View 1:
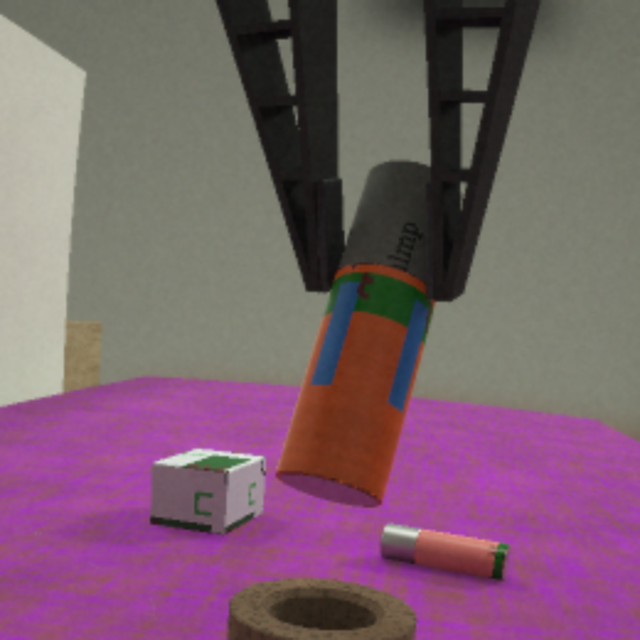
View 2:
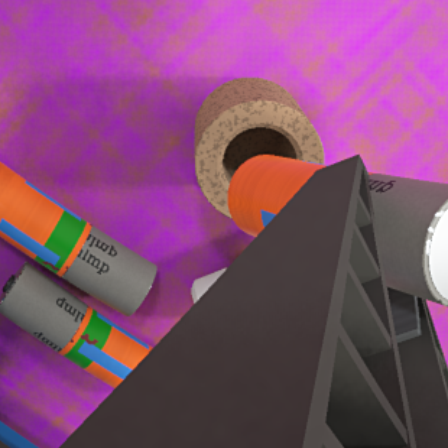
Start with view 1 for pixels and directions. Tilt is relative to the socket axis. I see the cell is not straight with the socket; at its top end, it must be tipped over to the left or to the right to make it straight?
It must be tipped to the left.
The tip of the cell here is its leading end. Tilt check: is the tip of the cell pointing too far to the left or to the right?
left
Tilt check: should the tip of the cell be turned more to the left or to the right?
right
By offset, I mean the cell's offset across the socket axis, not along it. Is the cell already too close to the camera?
Yes
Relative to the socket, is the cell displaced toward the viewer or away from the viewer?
Toward the viewer
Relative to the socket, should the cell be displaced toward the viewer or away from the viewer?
Away from the viewer
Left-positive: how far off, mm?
1 mm
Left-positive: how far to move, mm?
-1 mm
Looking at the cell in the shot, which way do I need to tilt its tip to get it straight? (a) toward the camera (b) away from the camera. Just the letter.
b
